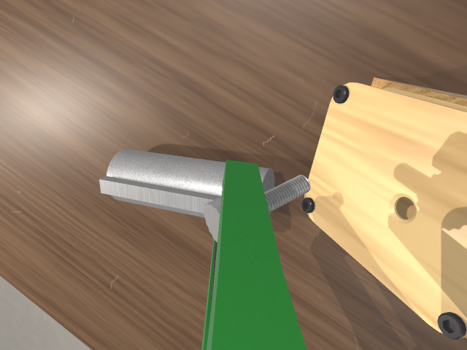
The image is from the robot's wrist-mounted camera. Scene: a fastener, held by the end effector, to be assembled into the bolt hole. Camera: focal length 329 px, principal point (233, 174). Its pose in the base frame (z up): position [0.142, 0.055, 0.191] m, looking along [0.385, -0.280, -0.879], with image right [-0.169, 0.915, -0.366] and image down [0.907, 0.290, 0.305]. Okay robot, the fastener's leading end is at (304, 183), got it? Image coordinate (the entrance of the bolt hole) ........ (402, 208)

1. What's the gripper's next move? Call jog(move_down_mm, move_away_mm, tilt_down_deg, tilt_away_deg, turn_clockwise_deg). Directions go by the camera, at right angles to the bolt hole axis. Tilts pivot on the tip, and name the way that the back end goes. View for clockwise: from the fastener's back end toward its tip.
jog(9.8, -11.0, -20, 0, 0)
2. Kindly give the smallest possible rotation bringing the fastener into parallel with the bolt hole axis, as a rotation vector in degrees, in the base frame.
[10, -13, -12]
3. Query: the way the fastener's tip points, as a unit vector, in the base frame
[-0.30, 0.52, -0.80]
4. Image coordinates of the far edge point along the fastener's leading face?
(298, 184)
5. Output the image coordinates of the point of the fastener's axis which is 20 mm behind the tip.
(252, 209)
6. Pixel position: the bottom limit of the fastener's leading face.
(307, 191)
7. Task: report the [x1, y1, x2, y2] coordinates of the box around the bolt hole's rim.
[392, 197, 413, 220]
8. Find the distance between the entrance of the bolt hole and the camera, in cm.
11.7 cm
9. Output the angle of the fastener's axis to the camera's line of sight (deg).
54
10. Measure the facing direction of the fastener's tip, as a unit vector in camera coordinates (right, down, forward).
[0.82, -0.36, 0.44]
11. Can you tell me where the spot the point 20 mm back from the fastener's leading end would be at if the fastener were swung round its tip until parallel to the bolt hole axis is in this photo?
(247, 185)
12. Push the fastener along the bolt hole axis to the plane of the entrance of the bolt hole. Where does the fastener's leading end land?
(370, 180)
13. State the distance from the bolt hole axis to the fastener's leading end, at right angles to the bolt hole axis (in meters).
0.0148
